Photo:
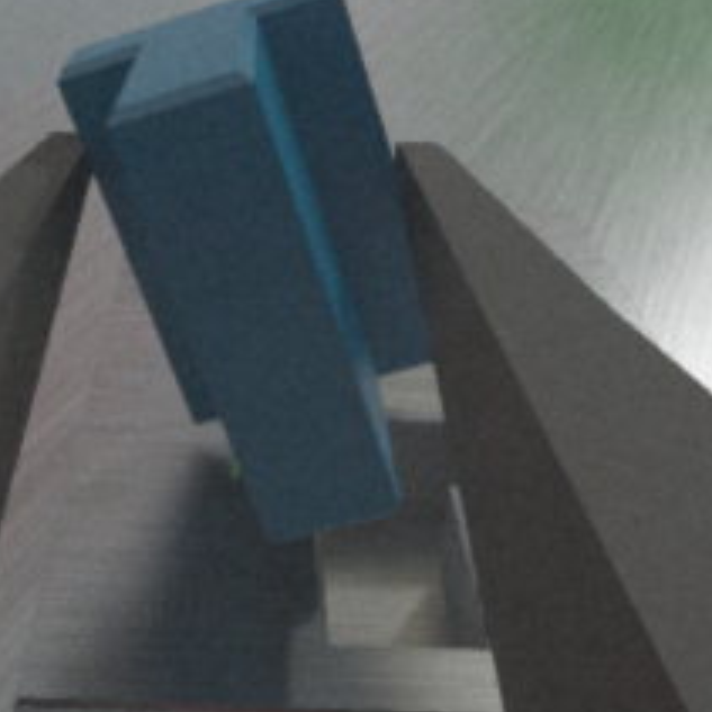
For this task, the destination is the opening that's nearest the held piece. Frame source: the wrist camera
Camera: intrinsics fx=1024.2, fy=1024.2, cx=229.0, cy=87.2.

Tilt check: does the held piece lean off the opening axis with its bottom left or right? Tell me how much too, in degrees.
20° right
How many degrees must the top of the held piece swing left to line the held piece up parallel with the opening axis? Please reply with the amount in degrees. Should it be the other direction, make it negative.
-20
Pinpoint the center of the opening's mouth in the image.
(389,510)
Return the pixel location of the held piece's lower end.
(328,433)
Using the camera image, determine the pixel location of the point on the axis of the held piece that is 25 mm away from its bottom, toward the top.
(264,255)
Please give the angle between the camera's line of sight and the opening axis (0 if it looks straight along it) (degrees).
47
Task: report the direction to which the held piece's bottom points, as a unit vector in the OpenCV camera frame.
[0.32, 0.91, 0.27]
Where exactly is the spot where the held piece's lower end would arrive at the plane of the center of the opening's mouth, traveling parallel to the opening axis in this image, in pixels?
(323,505)
